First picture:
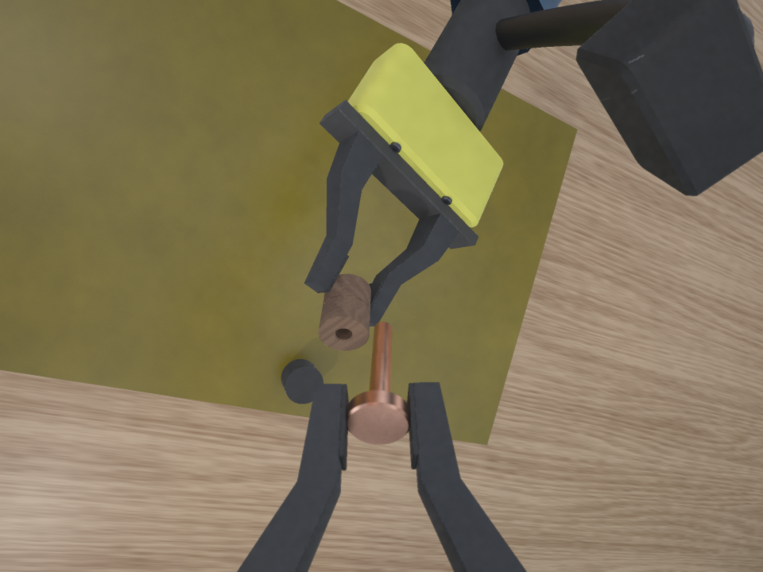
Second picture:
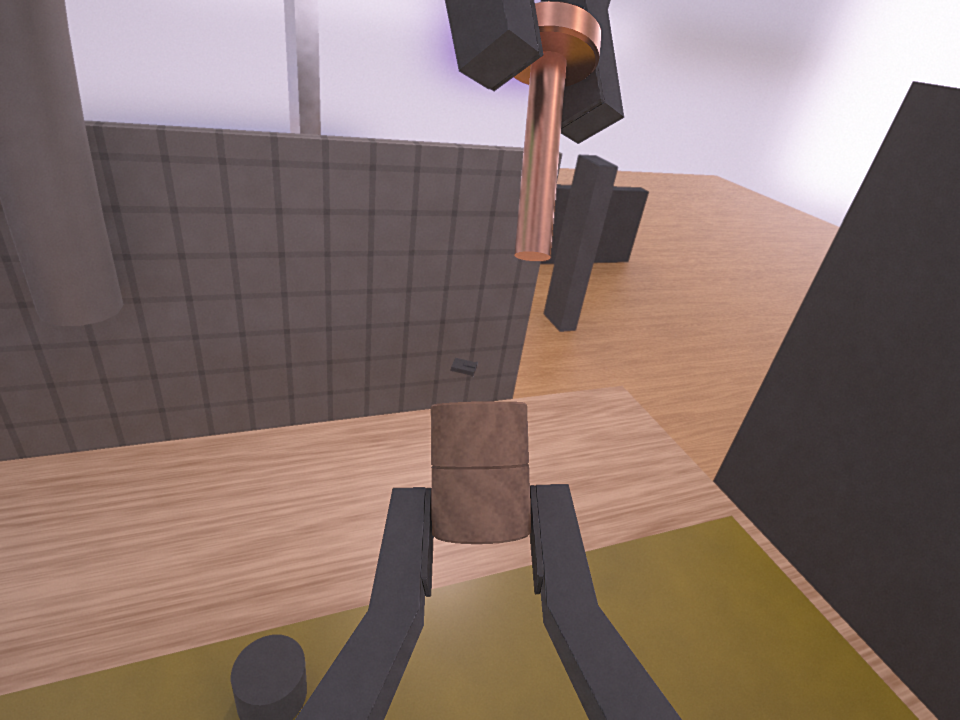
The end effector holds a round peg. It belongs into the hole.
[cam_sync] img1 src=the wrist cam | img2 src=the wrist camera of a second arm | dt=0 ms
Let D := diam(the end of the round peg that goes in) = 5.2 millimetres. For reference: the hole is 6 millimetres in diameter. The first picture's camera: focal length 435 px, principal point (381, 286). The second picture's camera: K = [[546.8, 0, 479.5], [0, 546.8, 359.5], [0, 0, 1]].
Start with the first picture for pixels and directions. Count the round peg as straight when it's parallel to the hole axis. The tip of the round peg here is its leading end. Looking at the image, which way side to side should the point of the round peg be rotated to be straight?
Left
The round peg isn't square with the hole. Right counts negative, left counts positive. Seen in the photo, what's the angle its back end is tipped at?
2.2°
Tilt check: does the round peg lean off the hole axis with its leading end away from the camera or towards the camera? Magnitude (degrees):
7.0 degrees away
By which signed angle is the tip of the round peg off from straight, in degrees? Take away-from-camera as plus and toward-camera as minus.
+7.0°
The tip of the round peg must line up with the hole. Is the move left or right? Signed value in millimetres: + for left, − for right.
12
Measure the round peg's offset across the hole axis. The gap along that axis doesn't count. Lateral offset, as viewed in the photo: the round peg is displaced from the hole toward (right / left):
Right
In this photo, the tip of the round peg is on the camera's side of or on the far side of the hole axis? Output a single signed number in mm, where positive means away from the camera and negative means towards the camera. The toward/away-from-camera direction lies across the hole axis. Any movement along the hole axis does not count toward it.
-26
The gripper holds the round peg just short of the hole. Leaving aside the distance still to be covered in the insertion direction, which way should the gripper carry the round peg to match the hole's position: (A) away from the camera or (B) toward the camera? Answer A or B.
A
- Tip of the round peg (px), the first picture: (383, 328)
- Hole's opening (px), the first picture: (343, 335)
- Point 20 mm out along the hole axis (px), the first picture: (339, 381)
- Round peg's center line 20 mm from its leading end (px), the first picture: (380, 380)
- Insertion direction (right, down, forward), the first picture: [0.01, -0.66, 0.75]
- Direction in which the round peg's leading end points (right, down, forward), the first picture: [0.04, -0.57, 0.82]
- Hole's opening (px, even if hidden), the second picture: (478, 404)
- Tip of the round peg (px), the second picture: (532, 256)
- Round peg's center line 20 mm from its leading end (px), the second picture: (543, 122)
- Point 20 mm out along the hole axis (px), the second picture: (476, 301)
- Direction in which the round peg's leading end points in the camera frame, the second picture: [-0.09, 0.99, -0.07]
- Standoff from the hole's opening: 20 mm
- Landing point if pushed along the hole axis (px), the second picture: (537, 393)
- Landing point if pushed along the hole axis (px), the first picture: (383, 283)
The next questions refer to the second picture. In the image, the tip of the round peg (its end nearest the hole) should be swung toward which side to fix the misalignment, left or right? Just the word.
right
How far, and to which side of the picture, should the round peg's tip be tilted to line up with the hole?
6.5° to the right
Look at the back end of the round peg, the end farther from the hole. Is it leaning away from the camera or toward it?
Toward it
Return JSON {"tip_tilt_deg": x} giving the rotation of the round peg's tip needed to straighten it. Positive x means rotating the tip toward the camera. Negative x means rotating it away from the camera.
{"tip_tilt_deg": 3.4}
